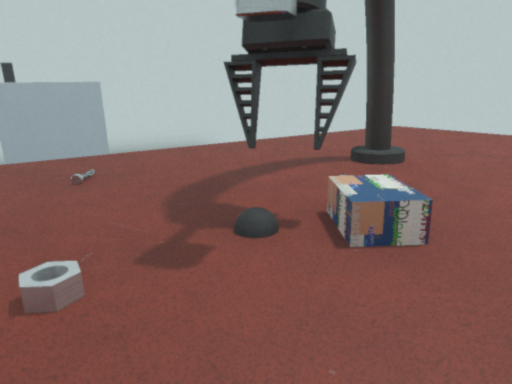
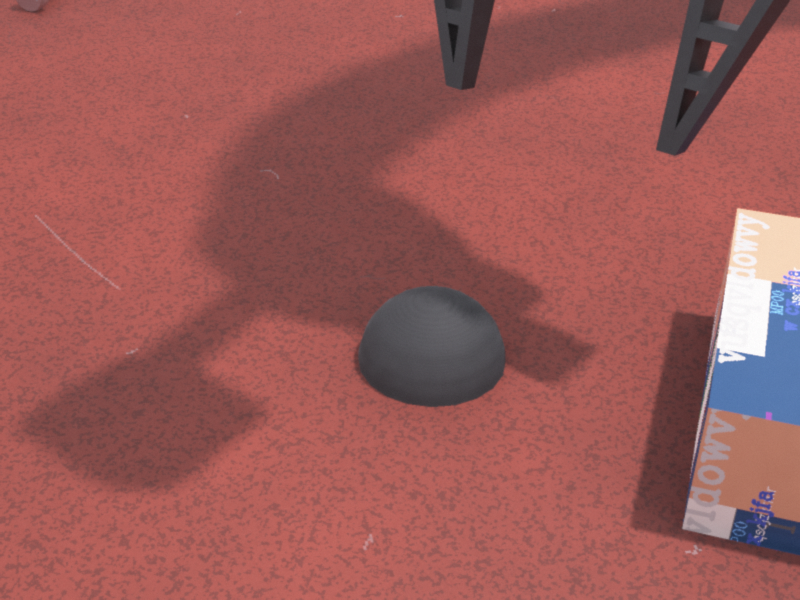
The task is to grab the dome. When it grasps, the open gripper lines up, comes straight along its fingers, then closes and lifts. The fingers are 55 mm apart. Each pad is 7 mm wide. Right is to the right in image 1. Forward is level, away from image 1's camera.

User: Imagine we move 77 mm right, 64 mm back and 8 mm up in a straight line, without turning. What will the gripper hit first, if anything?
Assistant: Nothing
